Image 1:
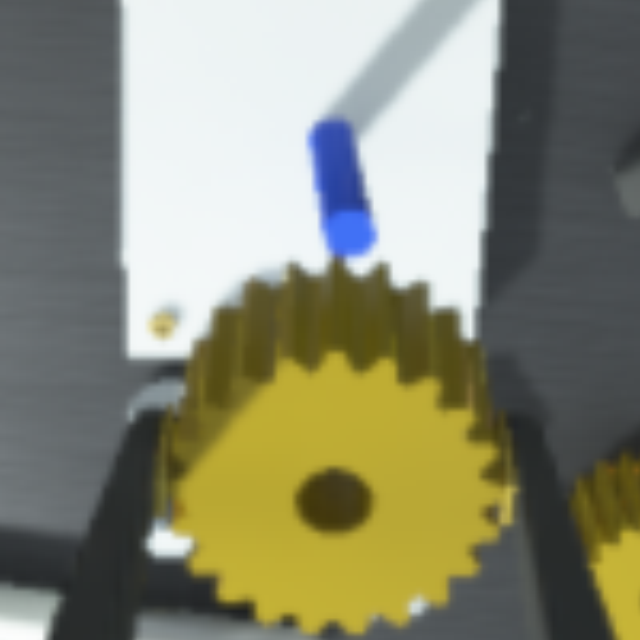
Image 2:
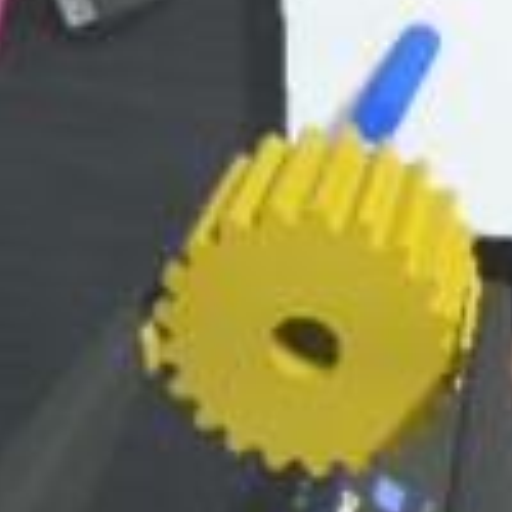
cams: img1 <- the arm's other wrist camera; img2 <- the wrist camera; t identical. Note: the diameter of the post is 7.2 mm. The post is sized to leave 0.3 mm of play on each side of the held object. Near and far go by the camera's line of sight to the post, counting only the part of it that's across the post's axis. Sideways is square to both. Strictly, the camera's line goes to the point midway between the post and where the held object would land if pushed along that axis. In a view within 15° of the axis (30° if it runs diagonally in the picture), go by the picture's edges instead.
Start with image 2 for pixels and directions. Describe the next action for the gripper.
Tilt the held object's back end 4 degrees left and 3 degrees away from the camera, pivoting on its leading end. Shift the held object 4 mm left and 3 mm away from the camera. Then guide it straight on.
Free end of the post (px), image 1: (349, 235)
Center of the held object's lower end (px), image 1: (336, 392)
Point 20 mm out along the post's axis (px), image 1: (362, 302)
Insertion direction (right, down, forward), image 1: [-0.06, -0.48, 0.87]
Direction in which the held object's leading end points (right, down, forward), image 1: [0.02, -0.49, 0.87]
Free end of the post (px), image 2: (374, 121)
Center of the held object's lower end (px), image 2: (337, 253)
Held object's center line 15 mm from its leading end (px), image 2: (315, 317)
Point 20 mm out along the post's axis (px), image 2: (341, 178)
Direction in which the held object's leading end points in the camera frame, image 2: [0.01, -0.43, 0.90]
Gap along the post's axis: 41 mm
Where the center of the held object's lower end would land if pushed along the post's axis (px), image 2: (405, 120)
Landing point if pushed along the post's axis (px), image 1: (314, 238)
